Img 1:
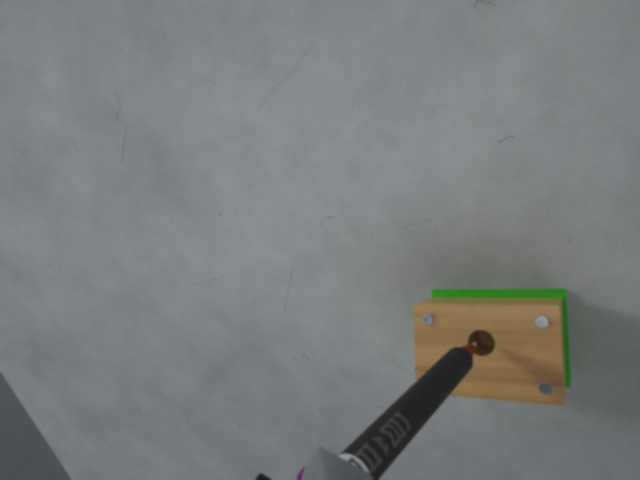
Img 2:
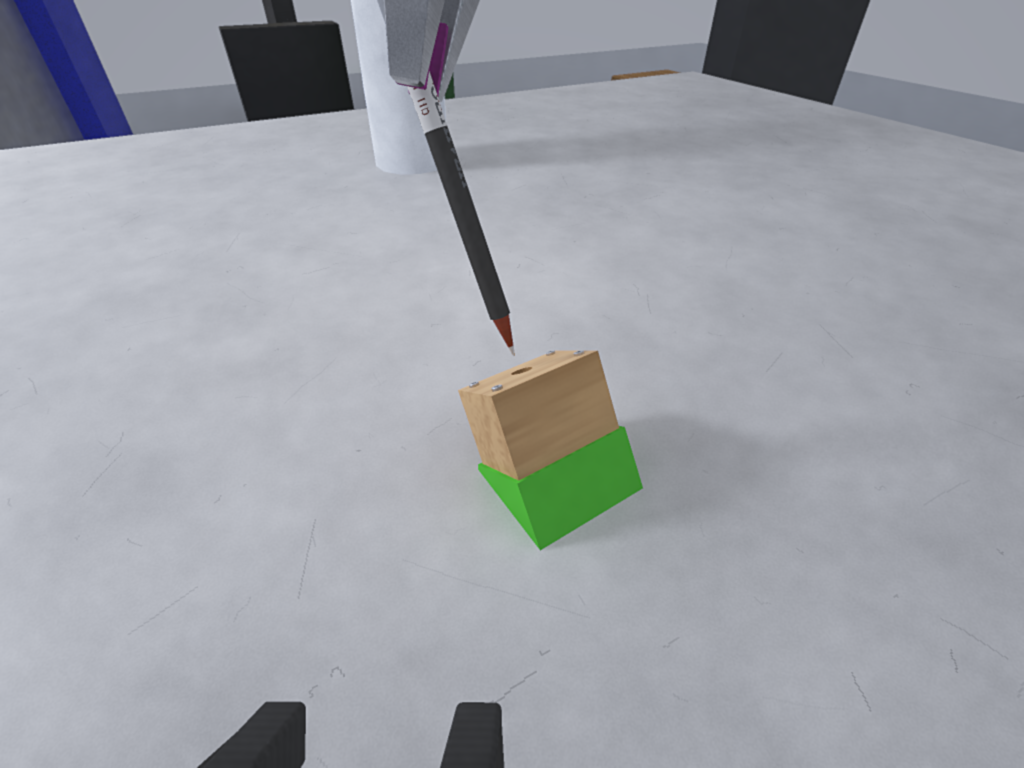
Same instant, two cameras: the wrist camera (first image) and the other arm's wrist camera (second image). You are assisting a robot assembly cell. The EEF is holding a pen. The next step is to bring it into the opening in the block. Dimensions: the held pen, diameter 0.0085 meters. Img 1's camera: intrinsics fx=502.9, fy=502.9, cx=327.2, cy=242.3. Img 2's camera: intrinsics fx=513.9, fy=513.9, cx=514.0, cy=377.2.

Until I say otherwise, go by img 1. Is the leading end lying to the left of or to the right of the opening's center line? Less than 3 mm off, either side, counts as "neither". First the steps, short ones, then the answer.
Leading end at [475, 343], opening at [481, 343]
Gap along the axis ≈ 6.9 mm
Pushed straight in, it lands at [478, 340]
Its miss has a component of 2.8 px to the left
Scale that way ≈ 2.95 px/mm
Offset = 2.8 / 2.95 = 0.9 mm
Answer: neither

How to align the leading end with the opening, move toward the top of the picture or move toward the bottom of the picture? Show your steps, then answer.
Leading end at [475, 343], opening at [481, 343]
Gap along the axis ≈ 6.9 mm
Pushed straight in, it lands at [478, 340]
Its miss has a component of 2.2 px toward the top of the picture
Scale that way ≈ 2.87 px/mm
Offset = 2.2 / 2.87 = 0.8 mm
Answer: down

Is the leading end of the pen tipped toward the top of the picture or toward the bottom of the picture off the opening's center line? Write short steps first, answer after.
Leading end at [475, 343]
50 mm back along its center line: [421, 400]
If it were straight, that would be at [440, 373]
The difference has a component of 29.5 px toward the bottom of the picture
At about 4.0 px/mm, that's 29.5 / 4.0 = 7.4 mm
Its tail end leans asin(7.4 / 50) = 9° that way, so its leading end points toward the top of the picture
Answer: up
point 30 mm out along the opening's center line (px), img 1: [464, 358]
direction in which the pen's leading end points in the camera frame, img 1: [0.52, -0.12, 0.85]
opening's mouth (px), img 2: [521, 370]
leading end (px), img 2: [514, 355]
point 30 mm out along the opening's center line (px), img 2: [499, 300]
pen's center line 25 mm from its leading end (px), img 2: [494, 298]
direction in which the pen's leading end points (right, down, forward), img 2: [0.31, 0.88, 0.37]
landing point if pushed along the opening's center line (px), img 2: [518, 371]
